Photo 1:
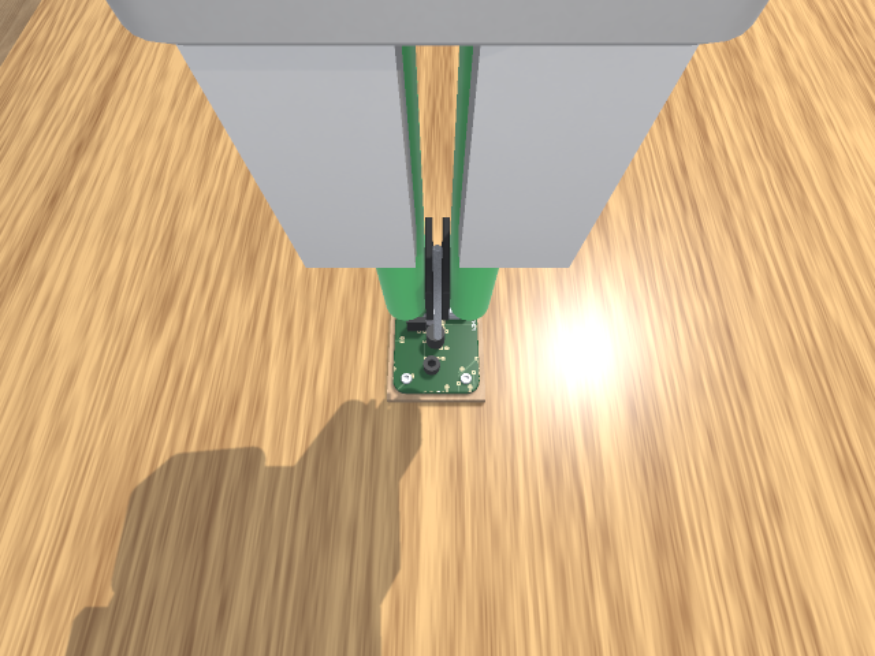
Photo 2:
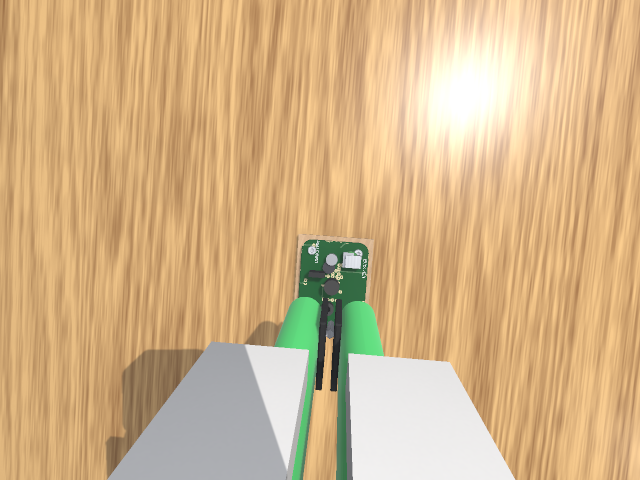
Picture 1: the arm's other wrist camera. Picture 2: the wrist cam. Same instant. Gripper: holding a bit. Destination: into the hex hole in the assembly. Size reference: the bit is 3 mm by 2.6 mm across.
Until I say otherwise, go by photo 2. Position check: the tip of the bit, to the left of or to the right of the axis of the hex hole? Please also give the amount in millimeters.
2 mm right
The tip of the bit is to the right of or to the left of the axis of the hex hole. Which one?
right
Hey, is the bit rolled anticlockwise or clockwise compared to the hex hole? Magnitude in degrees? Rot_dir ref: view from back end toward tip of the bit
Hard to tell from this view: somewhere between 30.0° clockwise and 10.0° anticlockwise. I'd look again from closer, or from another side.
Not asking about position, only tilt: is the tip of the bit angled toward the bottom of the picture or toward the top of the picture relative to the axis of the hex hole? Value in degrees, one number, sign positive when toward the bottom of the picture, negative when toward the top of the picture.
+11.6
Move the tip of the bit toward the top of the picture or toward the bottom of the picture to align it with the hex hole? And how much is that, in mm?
0 mm
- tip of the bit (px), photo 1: (438, 337)
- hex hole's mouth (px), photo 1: (431, 363)
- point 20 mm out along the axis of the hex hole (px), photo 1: (431, 341)
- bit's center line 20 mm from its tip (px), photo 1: (437, 298)
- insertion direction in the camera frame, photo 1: [0.00, 0.45, 0.89]
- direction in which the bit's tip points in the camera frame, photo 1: [0.01, 0.62, 0.79]
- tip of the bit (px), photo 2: (331, 323)
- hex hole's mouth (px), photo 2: (327, 309)
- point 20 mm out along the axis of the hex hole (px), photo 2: (325, 320)
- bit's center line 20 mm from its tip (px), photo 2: (330, 328)
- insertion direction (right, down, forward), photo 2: [0.05, -0.05, 1.00]
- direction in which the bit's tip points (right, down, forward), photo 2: [0.04, 0.15, 0.99]
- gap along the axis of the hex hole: 24 mm
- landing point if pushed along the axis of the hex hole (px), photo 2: (332, 310)
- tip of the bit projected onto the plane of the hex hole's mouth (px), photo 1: (437, 363)
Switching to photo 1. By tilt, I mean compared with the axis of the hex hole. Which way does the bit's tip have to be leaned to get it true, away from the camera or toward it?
Away
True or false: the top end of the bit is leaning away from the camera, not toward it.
True
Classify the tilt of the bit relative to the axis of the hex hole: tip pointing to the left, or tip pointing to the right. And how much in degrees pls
0.2° right
